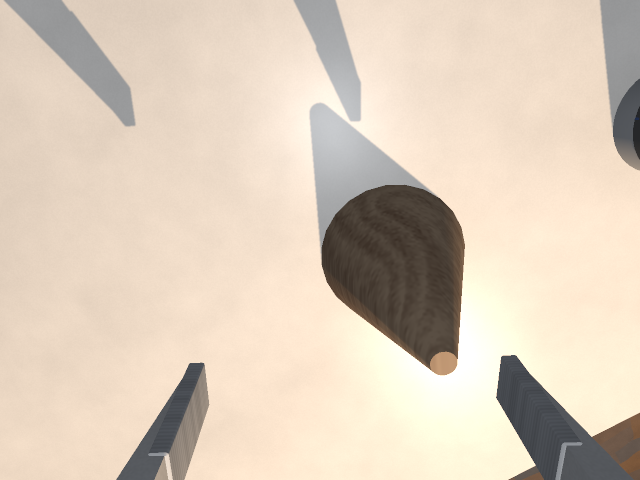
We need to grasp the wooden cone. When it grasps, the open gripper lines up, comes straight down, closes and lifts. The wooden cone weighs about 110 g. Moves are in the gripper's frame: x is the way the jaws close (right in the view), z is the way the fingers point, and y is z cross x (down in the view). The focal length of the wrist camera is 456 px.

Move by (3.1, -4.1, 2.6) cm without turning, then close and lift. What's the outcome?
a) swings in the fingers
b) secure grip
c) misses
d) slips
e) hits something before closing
c
